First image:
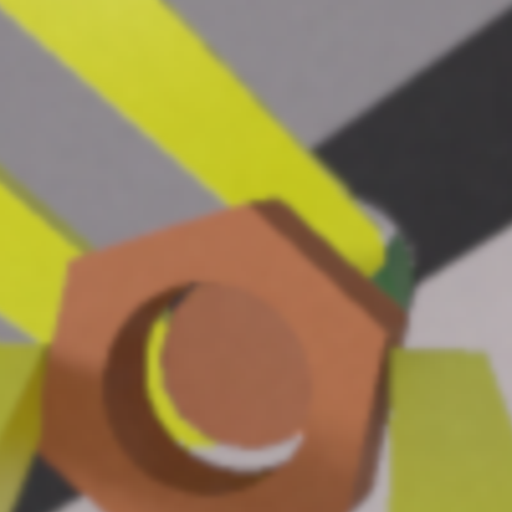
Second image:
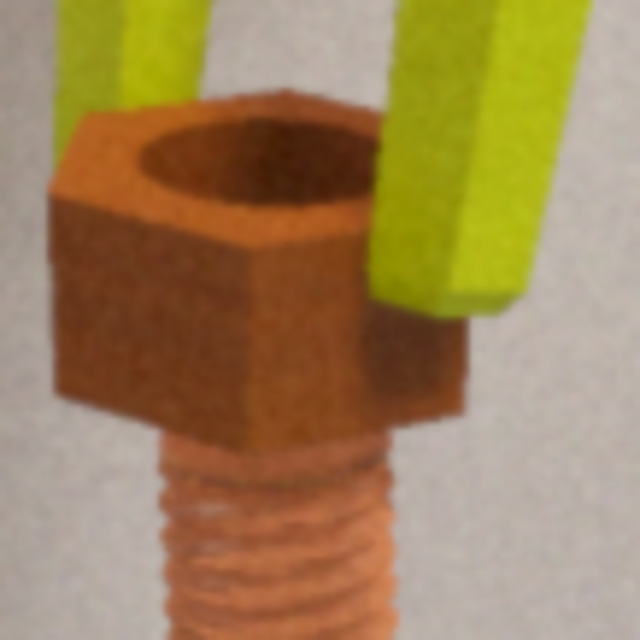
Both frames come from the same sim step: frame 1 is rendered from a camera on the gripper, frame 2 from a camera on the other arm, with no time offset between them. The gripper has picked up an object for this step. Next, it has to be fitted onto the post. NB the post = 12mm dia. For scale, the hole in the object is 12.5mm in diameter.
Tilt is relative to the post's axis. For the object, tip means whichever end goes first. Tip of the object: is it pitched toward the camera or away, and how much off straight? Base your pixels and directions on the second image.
Away, 5°
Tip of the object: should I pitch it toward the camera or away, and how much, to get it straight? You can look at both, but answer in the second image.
Toward, 5°
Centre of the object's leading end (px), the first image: [244, 368]
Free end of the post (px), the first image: [249, 361]
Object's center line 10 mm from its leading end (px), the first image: [207, 388]
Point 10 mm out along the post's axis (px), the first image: [228, 383]
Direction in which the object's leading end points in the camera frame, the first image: [0.14, -0.02, 0.99]
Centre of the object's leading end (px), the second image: [269, 362]
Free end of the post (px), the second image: [274, 432]
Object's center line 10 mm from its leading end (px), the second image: [271, 165]
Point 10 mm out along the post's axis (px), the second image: [267, 234]
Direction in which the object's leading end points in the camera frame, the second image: [-0.05, 0.88, 0.47]
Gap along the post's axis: 4 mm
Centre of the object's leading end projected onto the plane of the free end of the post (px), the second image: [272, 431]
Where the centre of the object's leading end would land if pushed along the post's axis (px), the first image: [251, 361]
